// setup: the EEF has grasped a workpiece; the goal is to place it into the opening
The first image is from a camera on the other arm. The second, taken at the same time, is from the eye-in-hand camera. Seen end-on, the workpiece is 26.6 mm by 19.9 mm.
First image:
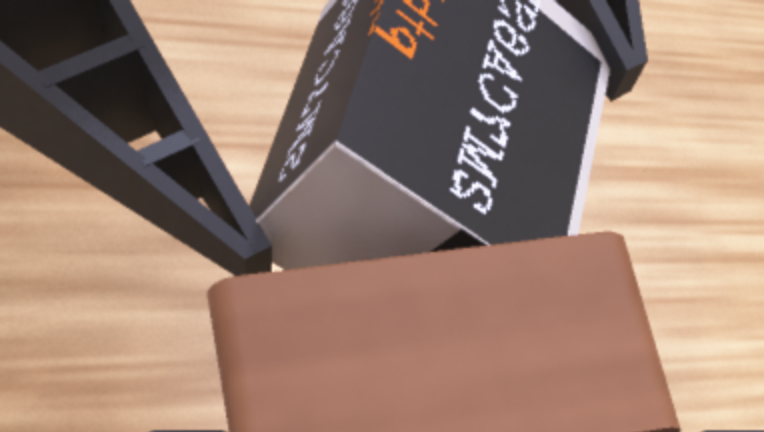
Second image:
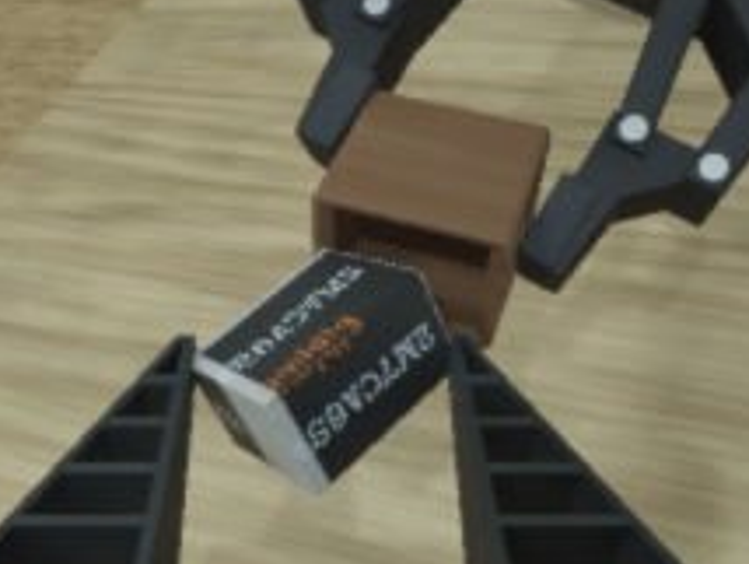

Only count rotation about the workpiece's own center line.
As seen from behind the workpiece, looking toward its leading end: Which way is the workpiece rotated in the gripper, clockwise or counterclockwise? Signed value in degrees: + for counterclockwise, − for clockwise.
35

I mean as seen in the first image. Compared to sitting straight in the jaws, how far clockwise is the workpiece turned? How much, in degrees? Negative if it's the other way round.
35

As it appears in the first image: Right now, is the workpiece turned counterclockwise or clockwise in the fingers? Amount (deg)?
clockwise, 35 degrees
